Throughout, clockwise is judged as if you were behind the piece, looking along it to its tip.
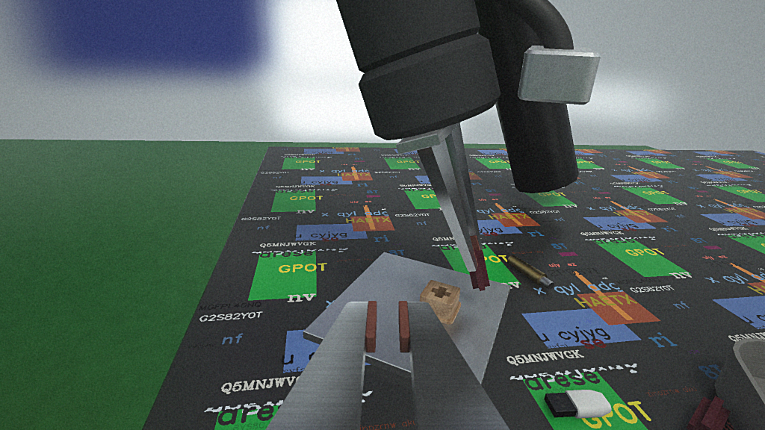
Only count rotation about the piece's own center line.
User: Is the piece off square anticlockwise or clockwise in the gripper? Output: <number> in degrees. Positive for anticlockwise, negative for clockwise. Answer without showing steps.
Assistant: 18
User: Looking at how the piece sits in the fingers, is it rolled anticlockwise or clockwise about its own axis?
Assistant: anticlockwise
